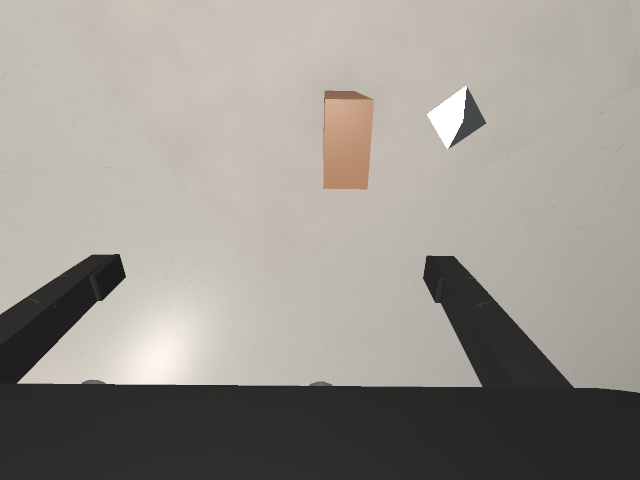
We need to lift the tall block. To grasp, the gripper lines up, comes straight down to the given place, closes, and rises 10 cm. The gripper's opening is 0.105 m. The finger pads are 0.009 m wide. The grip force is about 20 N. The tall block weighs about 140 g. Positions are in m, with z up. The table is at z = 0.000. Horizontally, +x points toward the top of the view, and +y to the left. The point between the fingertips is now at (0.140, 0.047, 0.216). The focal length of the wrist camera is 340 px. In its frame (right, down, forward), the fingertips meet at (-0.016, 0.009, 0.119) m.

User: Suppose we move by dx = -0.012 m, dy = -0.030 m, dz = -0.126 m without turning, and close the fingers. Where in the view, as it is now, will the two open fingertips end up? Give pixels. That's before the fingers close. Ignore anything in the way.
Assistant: (266, 189) and (416, 190)

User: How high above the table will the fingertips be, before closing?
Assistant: 0.090 m

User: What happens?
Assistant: The fingers miss it, and close on air.

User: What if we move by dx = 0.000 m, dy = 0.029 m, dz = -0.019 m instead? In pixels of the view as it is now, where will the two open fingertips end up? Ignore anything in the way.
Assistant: (75, 241) and (337, 242)

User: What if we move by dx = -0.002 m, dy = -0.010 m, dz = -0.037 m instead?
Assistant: (191, 228) and (425, 229)
